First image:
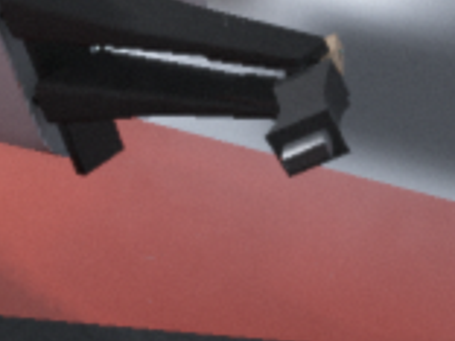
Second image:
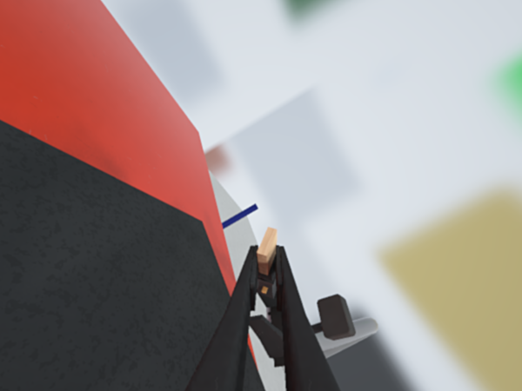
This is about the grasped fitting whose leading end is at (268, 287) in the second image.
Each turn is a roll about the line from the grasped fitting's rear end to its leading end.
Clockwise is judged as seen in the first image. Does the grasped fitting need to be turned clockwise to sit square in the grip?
Yes
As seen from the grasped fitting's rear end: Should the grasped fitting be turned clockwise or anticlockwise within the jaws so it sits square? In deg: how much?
19° anticlockwise
